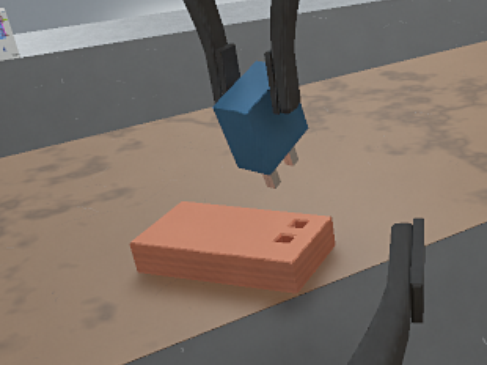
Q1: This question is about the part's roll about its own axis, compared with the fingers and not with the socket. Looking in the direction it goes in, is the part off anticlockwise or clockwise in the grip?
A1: clockwise
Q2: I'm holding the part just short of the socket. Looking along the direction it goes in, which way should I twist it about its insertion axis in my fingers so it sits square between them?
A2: Counterclockwise
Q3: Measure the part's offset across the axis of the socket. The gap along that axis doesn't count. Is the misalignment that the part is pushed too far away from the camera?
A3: No
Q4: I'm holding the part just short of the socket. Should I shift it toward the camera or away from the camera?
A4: I should shift it away from the camera.
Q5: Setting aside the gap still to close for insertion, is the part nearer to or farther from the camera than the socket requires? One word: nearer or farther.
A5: nearer
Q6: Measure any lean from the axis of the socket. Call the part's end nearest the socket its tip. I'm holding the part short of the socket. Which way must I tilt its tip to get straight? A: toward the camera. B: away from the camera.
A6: A
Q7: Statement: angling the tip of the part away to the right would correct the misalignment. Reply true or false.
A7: false
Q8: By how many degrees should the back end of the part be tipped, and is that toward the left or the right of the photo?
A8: 9°, toward the right.
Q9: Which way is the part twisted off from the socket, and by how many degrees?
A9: Clockwise, 10°
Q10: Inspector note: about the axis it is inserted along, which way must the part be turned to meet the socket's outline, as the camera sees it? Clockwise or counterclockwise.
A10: counterclockwise
